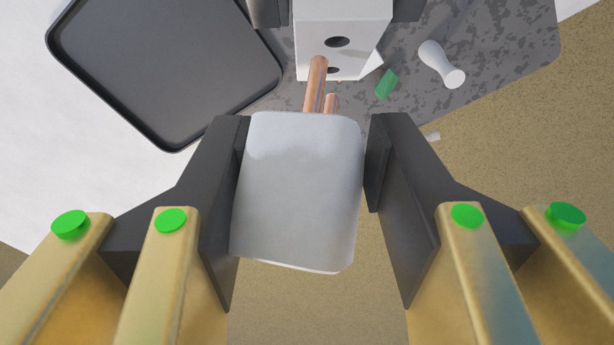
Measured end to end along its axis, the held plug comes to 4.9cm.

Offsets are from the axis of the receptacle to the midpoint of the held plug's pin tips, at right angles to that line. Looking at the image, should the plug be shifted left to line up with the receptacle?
No
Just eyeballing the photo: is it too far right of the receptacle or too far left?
It's too far left.
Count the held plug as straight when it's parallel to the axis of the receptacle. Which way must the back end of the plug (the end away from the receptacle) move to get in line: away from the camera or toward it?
Away from the camera
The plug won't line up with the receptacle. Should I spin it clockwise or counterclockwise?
Spin it 16° clockwise.
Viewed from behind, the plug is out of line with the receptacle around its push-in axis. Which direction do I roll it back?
Clockwise
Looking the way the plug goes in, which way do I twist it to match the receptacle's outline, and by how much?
Clockwise, 16°
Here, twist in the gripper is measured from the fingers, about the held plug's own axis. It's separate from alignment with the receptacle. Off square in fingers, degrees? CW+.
-15°
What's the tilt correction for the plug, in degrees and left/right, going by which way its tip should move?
9° left
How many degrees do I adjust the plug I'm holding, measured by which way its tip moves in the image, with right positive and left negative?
-9°
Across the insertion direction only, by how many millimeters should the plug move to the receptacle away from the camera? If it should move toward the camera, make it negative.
-2.5 mm
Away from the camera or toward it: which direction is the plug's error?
Away from the camera.
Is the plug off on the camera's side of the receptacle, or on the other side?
the other side
